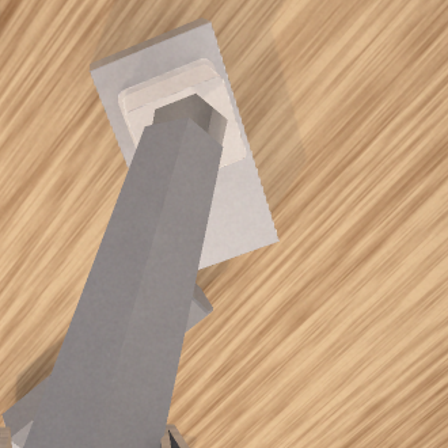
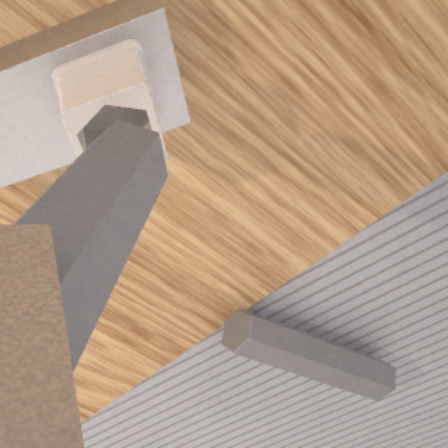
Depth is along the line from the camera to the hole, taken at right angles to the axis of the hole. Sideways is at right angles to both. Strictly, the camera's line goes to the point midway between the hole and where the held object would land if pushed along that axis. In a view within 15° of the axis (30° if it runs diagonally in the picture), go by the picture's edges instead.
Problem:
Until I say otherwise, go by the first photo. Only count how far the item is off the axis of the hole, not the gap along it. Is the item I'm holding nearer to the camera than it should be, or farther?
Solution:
It's nearer than it should be.
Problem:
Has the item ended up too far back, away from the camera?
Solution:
No
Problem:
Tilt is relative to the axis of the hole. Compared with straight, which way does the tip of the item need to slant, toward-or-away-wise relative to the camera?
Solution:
Away from the camera
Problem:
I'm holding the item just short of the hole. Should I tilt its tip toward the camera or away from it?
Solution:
Away from the camera.
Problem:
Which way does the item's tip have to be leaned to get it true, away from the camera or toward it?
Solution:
Away
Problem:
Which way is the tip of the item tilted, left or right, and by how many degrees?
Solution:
Right, 23.6 degrees
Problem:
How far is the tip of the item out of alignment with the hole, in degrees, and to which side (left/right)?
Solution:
23.6 degrees, right
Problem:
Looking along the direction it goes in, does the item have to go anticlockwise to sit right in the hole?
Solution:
Yes
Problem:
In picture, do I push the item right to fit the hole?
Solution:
Yes
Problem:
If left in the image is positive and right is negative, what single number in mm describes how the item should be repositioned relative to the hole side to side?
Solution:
-5.0 mm
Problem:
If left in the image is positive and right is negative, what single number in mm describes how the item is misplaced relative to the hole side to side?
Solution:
+5.0 mm
